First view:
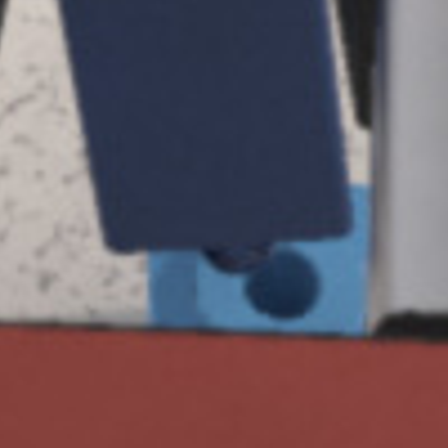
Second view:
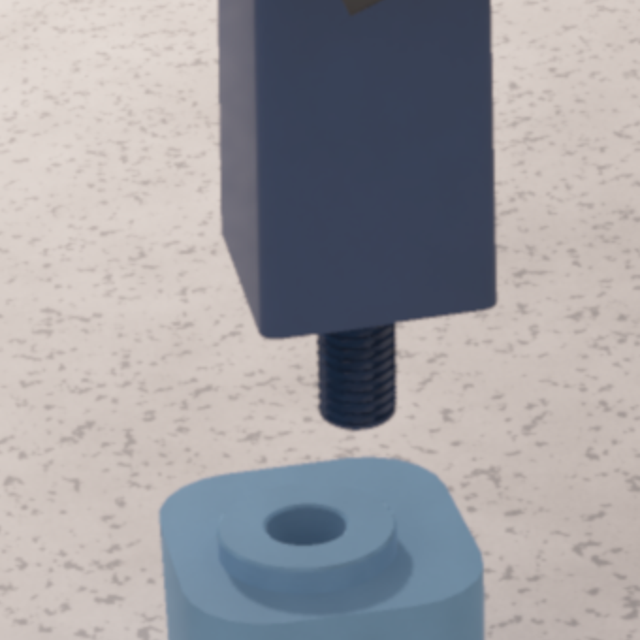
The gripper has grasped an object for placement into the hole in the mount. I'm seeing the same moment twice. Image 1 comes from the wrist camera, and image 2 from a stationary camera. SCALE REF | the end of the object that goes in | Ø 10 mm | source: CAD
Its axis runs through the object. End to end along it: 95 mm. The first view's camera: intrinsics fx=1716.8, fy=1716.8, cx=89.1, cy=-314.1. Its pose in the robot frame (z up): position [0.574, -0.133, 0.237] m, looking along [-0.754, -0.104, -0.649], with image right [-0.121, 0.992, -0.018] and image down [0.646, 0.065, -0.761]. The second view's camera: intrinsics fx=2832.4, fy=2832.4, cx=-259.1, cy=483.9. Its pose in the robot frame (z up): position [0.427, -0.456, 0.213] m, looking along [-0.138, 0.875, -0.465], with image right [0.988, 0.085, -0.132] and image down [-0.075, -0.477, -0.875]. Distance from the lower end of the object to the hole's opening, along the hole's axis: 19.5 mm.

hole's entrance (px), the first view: [281, 282]
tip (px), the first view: [237, 241]
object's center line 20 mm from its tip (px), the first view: [223, 147]
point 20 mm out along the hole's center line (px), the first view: [289, 198]
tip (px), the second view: [357, 410]
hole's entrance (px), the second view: [305, 524]
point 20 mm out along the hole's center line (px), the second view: [299, 388]
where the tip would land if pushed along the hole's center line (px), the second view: [362, 544]
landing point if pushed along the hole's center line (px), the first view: [231, 323]
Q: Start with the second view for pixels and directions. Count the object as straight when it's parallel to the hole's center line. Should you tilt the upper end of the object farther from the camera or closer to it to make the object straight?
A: farther
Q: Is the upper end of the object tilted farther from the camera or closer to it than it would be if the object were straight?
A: closer
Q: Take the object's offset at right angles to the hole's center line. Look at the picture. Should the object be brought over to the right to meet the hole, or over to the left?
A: left
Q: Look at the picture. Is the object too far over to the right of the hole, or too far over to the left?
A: right
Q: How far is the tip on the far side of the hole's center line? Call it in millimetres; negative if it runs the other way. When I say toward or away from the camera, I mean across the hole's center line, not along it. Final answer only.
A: -5.7
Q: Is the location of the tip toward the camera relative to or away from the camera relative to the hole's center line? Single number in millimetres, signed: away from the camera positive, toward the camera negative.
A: -5.7
